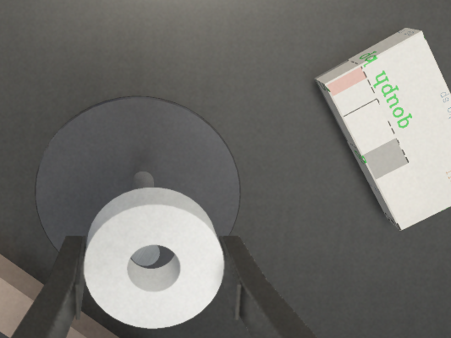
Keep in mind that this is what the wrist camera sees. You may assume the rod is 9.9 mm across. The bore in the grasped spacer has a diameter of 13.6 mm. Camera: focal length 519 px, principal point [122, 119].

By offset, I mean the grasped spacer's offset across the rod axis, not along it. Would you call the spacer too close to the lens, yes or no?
Yes
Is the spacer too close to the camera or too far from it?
Too close
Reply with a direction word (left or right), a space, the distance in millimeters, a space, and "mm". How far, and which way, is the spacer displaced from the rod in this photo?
right 2.0 mm
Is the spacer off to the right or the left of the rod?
It's off to the right.
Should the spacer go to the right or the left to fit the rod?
It should go to the left.
